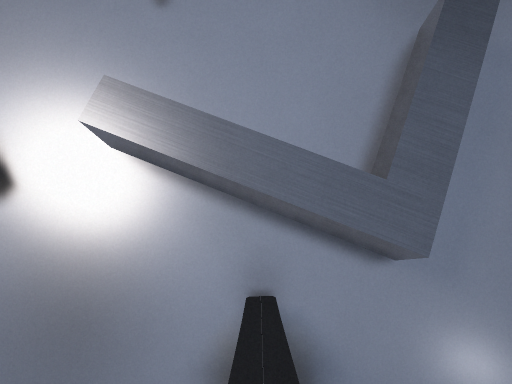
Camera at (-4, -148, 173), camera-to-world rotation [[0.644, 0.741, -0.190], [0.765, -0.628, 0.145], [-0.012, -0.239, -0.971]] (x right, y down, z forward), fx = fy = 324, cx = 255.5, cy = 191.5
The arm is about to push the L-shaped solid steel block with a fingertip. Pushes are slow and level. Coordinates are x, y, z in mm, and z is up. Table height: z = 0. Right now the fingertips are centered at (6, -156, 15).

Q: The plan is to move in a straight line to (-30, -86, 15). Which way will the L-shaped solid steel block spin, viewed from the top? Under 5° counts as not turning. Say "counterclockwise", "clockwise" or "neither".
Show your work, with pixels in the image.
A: The push goes from (260, 299) to (318, 152).
In the image, it goes mostly up.
The center of mass is at (328, 140).
The push's line passes through the center of mass.
Pushing up, through the center of mass, slides it with almost no turn.
Answer: neither

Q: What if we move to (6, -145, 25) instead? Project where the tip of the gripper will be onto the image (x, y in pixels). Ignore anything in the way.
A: (280, 284)
